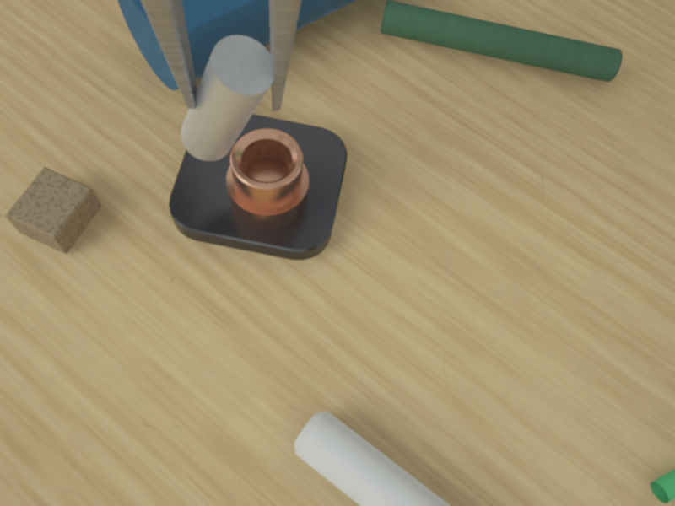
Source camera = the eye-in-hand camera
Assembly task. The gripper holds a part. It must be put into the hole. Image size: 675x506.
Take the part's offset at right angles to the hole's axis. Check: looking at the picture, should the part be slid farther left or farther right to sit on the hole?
Farther right

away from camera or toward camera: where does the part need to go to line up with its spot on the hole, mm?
toward camera, 5.0 mm

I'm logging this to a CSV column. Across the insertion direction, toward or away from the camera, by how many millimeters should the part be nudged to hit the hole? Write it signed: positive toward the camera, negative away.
5.0

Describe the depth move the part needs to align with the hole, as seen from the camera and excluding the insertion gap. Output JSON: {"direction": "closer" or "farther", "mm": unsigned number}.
{"direction": "closer", "mm": 5.0}

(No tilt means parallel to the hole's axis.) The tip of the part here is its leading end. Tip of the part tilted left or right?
Left

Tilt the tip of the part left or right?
Right

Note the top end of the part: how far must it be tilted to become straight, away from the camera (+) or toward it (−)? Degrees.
14°
